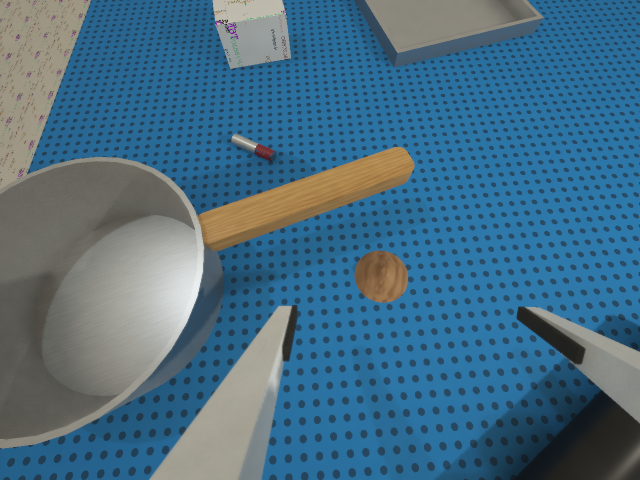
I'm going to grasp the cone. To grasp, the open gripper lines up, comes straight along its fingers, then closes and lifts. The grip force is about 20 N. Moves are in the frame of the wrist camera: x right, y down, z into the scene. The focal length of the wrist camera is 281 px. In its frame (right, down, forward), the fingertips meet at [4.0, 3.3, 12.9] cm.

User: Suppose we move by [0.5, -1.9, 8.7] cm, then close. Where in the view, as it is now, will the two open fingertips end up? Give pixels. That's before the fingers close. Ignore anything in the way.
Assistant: [313, 257] and [443, 257]

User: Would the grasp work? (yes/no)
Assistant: no

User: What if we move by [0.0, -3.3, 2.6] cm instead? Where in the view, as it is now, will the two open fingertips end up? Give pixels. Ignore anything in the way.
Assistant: [301, 239] and [483, 240]

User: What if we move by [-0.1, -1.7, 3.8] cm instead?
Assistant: [300, 266] and [469, 266]
